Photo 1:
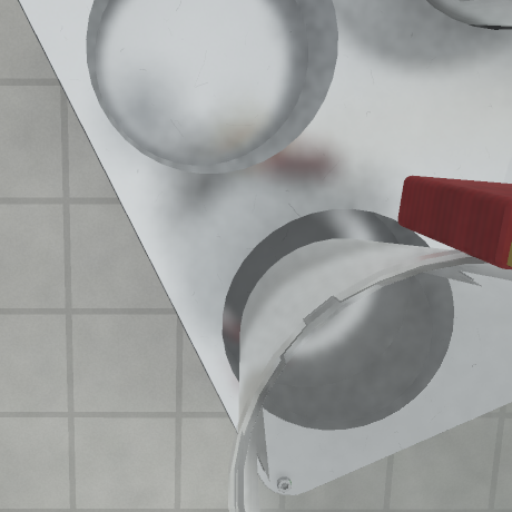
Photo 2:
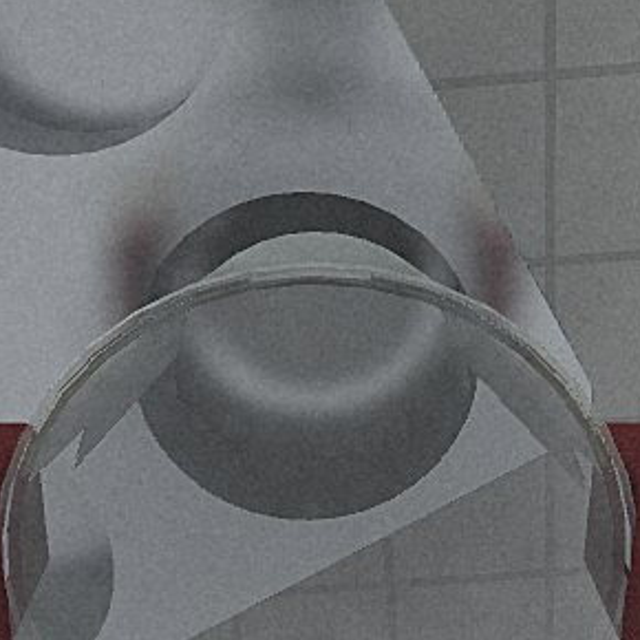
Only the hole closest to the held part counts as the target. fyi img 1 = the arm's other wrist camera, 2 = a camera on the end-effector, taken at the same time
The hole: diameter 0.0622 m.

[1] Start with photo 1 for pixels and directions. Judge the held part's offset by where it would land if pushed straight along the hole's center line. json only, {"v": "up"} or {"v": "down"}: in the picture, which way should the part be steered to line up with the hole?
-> {"v": "up"}
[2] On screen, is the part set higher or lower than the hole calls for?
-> lower
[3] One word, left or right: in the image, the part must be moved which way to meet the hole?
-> right
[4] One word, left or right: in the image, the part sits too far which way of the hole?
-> left
